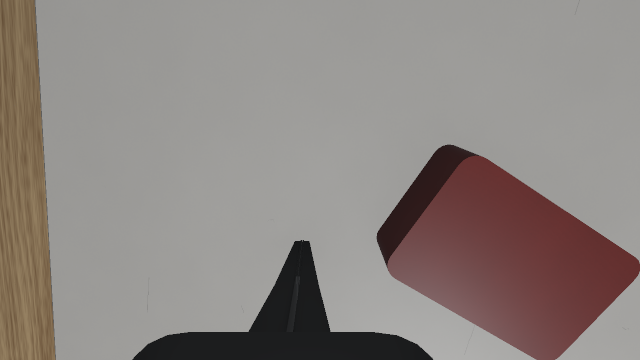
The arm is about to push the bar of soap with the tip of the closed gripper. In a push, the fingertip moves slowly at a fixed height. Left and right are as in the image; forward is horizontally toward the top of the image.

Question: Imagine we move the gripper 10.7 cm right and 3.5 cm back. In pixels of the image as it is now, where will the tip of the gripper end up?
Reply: [511, 315]

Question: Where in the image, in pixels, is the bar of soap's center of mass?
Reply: [497, 252]

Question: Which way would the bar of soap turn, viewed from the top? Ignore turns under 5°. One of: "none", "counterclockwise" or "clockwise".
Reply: counterclockwise
